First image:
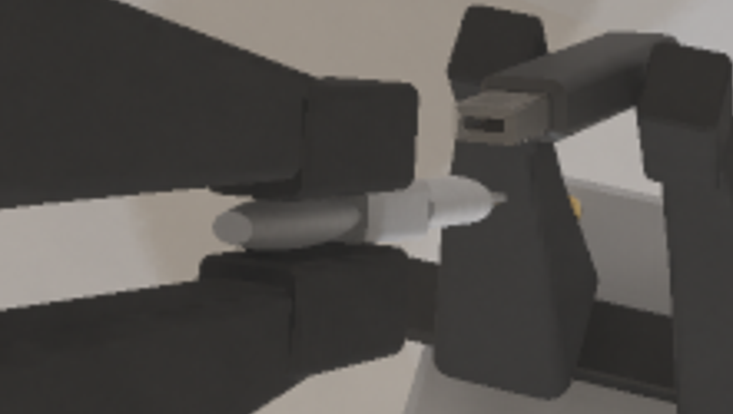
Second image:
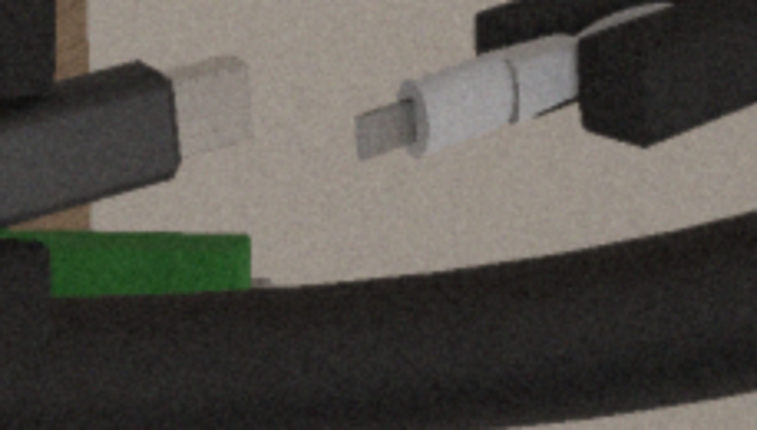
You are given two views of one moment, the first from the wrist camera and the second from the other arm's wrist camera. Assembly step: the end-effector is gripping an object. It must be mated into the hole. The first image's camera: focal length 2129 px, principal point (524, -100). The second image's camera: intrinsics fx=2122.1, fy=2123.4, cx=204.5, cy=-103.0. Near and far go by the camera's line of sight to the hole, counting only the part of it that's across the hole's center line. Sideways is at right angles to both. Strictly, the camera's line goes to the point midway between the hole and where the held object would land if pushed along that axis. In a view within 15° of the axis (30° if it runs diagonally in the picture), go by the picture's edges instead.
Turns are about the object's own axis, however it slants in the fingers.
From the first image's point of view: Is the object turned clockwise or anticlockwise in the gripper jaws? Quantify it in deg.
0°
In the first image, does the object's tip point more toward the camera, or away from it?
Away
